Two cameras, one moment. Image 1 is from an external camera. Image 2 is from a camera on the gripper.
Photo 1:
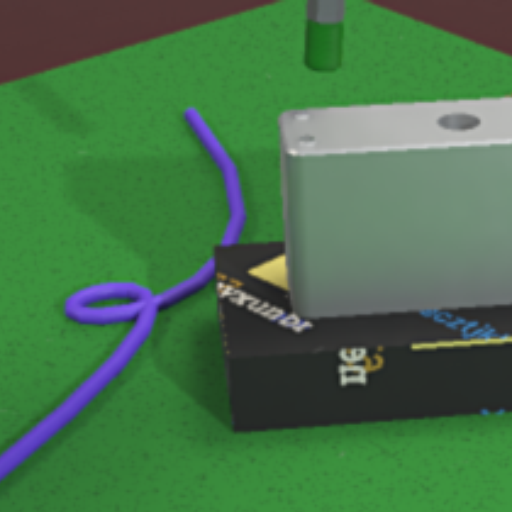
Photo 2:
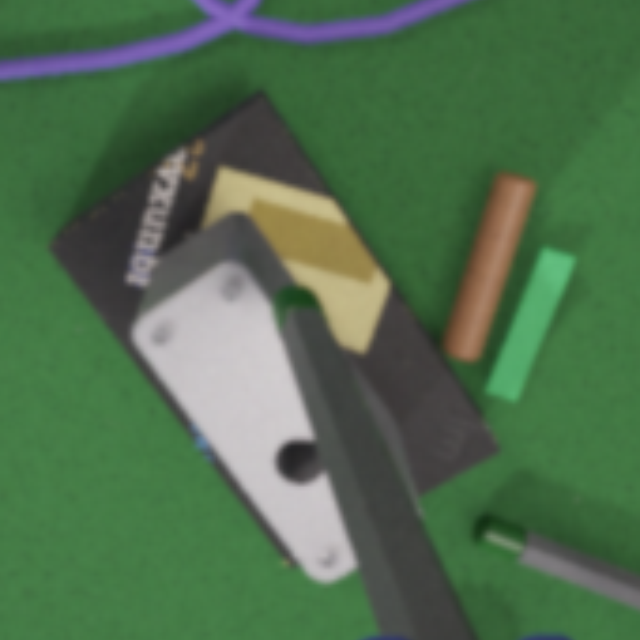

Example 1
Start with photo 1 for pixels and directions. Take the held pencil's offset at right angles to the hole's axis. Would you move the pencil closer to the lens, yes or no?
Yes

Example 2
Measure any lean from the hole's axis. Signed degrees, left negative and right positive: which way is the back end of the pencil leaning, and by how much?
+5°
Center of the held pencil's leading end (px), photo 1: [322, 67]
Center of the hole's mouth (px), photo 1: [458, 121]
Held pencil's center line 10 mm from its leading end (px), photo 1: [324, 28]
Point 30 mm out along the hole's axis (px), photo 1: [458, 2]
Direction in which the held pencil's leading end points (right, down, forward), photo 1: [-0.09, 0.86, 0.49]
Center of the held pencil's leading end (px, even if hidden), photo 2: [294, 305]
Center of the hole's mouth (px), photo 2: [300, 461]
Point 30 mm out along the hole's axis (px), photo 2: [306, 542]
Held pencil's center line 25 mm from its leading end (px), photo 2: [316, 360]
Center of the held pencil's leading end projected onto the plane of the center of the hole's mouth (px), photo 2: [293, 291]
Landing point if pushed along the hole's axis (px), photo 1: [323, 99]

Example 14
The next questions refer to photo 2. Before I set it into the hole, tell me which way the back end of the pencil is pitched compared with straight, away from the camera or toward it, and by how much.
Away from the camera by 3°

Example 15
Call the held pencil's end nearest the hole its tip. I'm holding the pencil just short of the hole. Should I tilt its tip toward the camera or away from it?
Away from the camera.
